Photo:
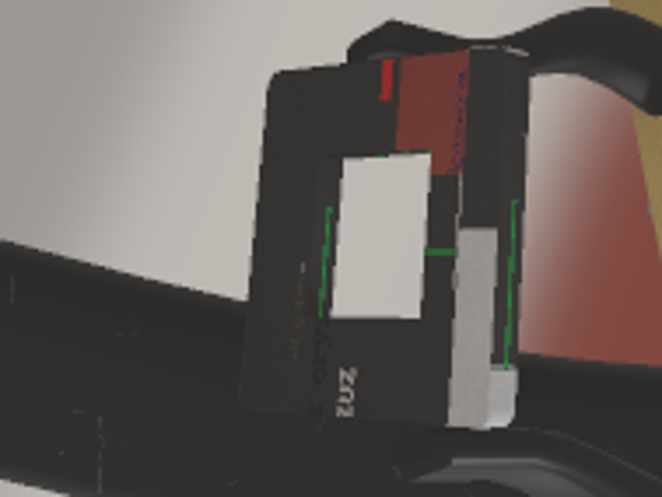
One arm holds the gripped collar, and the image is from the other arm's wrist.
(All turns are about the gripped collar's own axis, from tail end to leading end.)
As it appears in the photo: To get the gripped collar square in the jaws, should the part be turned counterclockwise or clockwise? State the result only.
counterclockwise

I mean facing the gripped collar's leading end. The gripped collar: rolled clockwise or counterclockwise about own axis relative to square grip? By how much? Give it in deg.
clockwise, 17°

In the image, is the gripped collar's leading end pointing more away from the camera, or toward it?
toward

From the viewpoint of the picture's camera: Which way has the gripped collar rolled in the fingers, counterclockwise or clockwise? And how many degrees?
clockwise, 17°
